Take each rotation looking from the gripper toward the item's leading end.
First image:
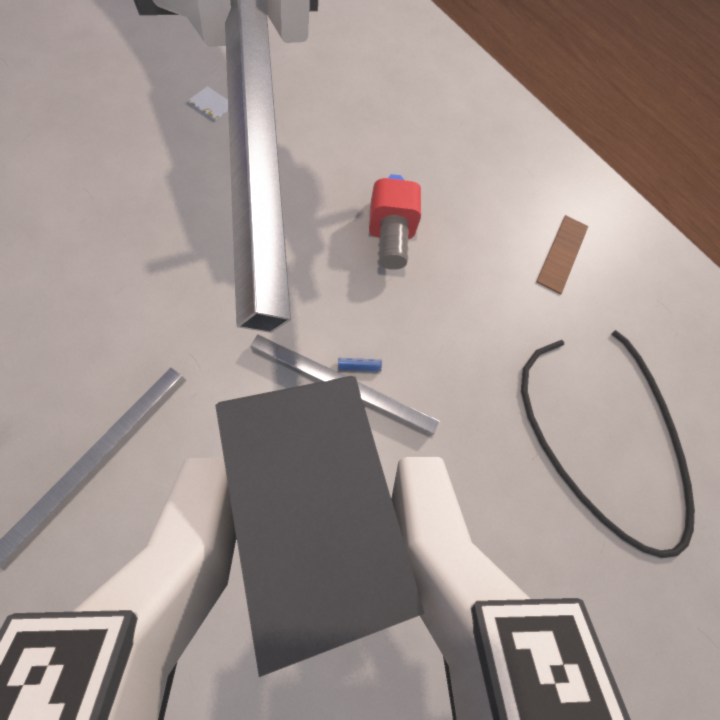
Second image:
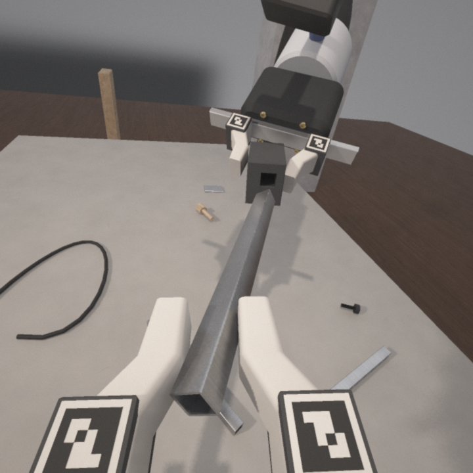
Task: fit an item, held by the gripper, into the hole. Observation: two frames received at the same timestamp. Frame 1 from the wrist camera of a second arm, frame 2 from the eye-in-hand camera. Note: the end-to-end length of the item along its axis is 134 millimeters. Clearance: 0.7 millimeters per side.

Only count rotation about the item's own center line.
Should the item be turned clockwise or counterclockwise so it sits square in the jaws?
clockwise
